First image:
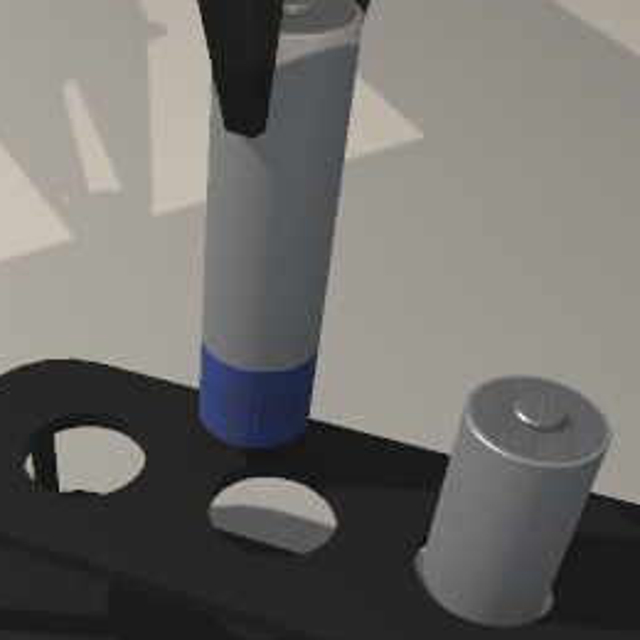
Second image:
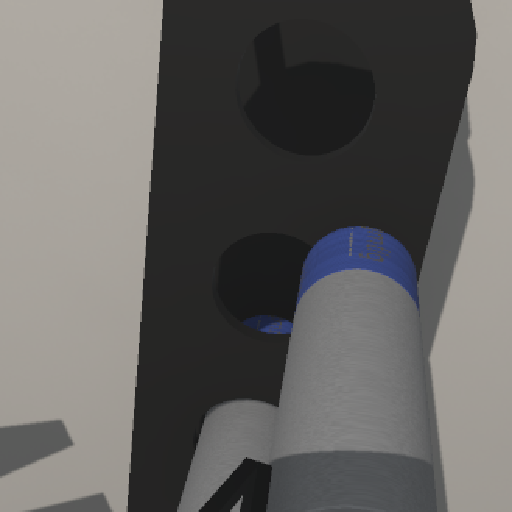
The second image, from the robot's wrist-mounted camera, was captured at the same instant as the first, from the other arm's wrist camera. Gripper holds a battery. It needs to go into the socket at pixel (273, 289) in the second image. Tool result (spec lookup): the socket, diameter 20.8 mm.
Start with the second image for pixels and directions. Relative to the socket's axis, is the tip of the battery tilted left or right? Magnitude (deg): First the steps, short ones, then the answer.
Tip at (359, 279)
50 mm back along its center line: (350, 479)
If it were straight, that would be at (350, 479)
The difference has a component of 0.0 px left
At about 9.1 px/mm, that's 0.0 / 9.1 = 0.0 mm
Its rear end leans asin(0.0 / 50) = 0° that way
Final answer: 0°
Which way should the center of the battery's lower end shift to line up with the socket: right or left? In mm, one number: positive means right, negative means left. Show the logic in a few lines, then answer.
Tip at (359, 279), socket at (273, 289)
Gap along the axis ≈ 6.7 mm
Pushed straight in, it lands at (360, 261)
Its miss has a component of 81.5 px right
Scale that way ≈ 5.99 px/mm
Offset = 81.5 / 5.99 = 13.6 mm
Final answer: -13.6
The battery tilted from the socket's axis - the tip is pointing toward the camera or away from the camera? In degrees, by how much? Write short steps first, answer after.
If it were straight, the battery would be seen about 26° from end-on
It's seen about 26° from end-on
Its rear end leans 26 - 26 = 0°
Final answer: 0°
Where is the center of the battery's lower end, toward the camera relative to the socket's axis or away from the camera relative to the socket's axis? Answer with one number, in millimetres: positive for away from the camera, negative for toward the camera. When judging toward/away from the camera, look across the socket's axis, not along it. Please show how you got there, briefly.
The second image: tip at (359, 279), socket at (273, 289)
The first image: tip at (253, 413), socket at (273, 507)
Let g be the gap along the axis, d the offset away from the second image's camera, and s the offset to the right in the second image
s ≈ 13.6 mm
In the second image it looks -4.9 mm out along the axis: 0.46 g + 0.88 d - 0.09 s = -4.9
In the first image it looks 15.3 mm out along the axis: 0.7 g - 0.13 d + 0.7 s = 15.3
Solving: g = 6.8 mm, d = -7.7 mm
Final answer: -7.7
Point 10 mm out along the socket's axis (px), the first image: (278, 462)
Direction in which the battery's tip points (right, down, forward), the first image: [0.00, 0.75, 0.67]
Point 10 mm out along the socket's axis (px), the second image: (267, 318)
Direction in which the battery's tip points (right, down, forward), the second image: [-0.03, -0.53, 0.85]
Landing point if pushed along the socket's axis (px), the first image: (251, 443)
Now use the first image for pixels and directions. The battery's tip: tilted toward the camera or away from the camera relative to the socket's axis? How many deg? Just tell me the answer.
0°
